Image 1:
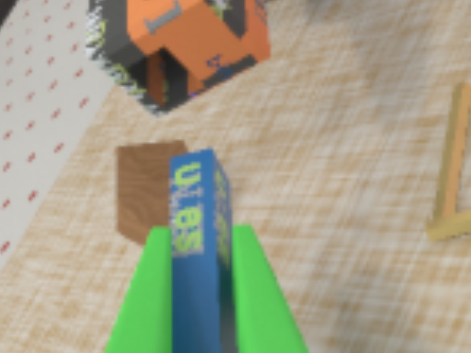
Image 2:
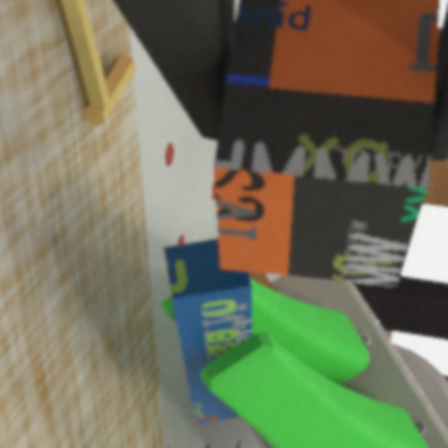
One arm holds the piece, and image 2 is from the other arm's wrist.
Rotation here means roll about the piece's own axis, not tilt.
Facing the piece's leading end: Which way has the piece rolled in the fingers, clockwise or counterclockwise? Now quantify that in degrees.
18° clockwise

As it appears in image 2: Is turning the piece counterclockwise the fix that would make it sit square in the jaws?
Yes
